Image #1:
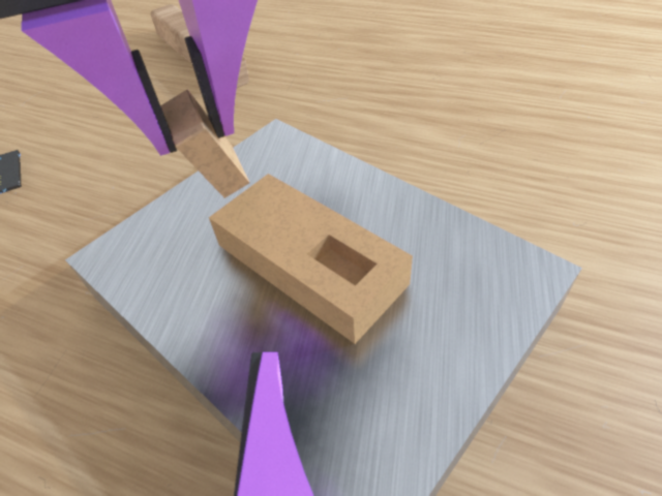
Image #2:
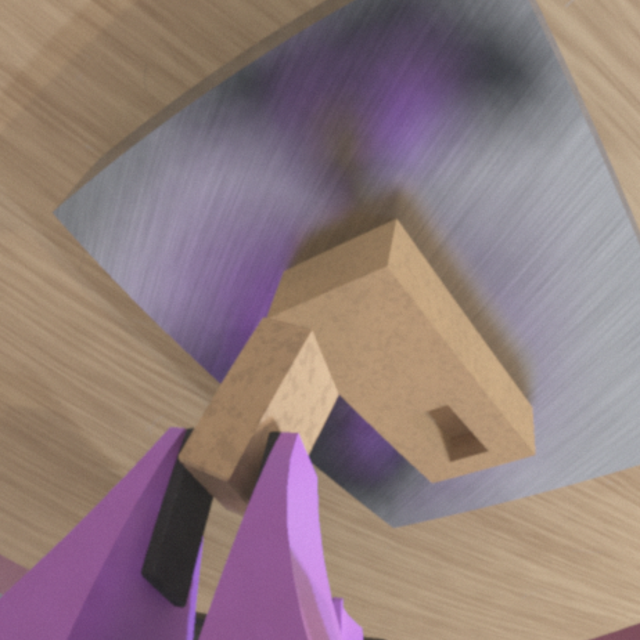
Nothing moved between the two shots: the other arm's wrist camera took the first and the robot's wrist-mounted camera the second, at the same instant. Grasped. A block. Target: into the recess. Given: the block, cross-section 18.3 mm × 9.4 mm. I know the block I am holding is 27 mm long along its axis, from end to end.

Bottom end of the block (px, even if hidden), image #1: [228, 172]
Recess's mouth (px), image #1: [341, 258]
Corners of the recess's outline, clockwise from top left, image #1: [306, 254], [328, 234], [377, 263], [355, 285]
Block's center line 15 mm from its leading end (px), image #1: [204, 143]
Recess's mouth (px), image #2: [448, 435]
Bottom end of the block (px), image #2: [303, 355]
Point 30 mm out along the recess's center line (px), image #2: [444, 556]
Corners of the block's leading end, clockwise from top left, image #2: [267, 317], [311, 329], [337, 390], [296, 378]
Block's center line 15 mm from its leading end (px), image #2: [262, 429]
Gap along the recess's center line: 1.3 cm
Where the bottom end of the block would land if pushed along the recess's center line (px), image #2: [317, 305]
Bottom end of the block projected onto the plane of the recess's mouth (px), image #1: [237, 200]
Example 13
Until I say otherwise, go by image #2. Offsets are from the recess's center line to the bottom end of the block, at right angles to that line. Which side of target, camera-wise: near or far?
Near.
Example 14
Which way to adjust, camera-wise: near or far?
Far.
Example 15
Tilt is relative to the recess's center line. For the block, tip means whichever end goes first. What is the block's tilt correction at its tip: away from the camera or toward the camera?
The tip needs 12° away from the camera.
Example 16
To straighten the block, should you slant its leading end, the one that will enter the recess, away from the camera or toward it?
away
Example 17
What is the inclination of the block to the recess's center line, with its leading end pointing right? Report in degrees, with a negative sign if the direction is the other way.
16
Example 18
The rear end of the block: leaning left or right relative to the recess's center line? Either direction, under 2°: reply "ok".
Left
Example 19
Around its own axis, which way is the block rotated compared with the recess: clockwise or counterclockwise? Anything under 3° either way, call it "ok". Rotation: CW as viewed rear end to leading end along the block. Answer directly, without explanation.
Clockwise
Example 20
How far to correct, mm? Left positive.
-30 mm
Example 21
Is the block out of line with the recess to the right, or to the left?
left
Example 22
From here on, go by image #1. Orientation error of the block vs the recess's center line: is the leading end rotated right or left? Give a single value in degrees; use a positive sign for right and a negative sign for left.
16
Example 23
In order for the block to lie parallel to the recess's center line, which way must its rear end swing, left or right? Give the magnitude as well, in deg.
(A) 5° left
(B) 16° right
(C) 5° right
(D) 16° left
B
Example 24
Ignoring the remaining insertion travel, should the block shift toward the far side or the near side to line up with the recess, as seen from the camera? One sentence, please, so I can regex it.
It should shift toward the near side.
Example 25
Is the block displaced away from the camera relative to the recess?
Yes
